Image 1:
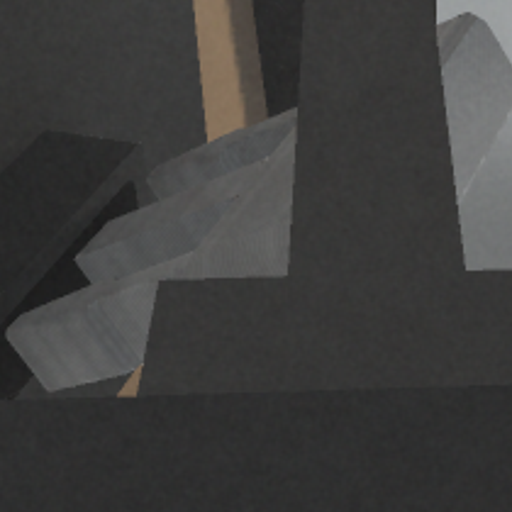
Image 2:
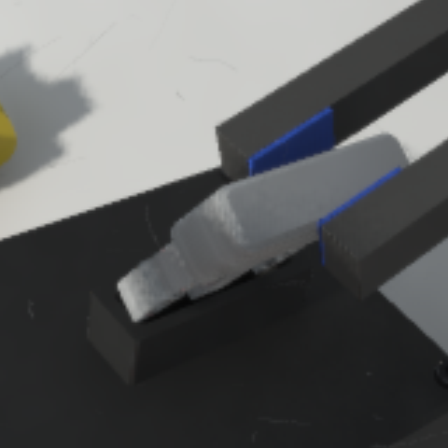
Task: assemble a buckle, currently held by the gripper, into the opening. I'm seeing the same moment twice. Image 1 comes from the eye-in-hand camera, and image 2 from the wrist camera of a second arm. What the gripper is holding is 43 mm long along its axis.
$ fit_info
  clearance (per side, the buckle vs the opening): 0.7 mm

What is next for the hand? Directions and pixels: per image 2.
Tilt the buckle's tail end 24 deg to the left and 22 deg further from the camera, pivoting on its leading end. Shift the buckle 2.2 mm to the right and 4.2 mm further from the camera. Then slide it straight in.
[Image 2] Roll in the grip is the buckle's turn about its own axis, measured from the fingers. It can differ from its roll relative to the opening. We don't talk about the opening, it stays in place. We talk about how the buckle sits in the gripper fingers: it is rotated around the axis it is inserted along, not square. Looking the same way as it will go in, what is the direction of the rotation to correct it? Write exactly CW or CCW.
CW
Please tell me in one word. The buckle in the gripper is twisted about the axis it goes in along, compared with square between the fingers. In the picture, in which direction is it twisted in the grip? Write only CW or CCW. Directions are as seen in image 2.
CCW
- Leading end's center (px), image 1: (109, 270)
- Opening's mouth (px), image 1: (59, 300)
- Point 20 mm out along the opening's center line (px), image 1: (240, 335)
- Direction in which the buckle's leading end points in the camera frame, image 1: [-0.78, 0.30, 0.56]
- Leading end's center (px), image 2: (196, 275)
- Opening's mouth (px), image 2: (208, 276)
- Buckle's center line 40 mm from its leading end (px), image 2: (317, 193)
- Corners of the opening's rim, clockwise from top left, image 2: (111, 294), (267, 233), (296, 260), (140, 326)
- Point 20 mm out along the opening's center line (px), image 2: (224, 193)
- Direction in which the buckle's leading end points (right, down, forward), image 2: [-0.57, 0.32, 0.75]
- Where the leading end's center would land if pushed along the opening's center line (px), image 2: (193, 289)
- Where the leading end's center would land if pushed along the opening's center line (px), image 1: (78, 264)
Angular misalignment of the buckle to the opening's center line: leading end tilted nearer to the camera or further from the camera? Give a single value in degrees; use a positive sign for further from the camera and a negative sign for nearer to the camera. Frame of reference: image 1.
24
